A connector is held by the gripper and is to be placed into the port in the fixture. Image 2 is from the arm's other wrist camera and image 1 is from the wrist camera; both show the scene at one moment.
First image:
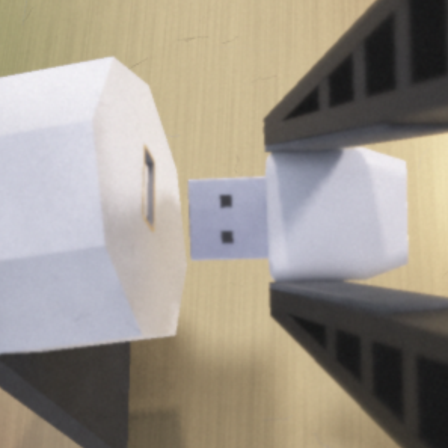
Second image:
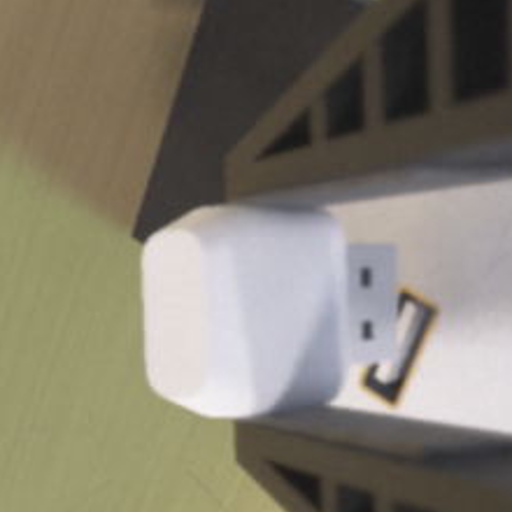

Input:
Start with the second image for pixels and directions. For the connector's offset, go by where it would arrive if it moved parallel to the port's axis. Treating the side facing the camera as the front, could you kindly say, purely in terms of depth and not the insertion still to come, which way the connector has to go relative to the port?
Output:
Toward the back

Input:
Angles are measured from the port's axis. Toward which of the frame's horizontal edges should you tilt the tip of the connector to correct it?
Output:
Toward the top edge

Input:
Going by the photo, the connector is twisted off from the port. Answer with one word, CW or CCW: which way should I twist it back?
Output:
CW

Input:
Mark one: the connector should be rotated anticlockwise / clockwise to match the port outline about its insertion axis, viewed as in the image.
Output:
clockwise

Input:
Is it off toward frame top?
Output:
Yes

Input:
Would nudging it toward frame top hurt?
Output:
Yes
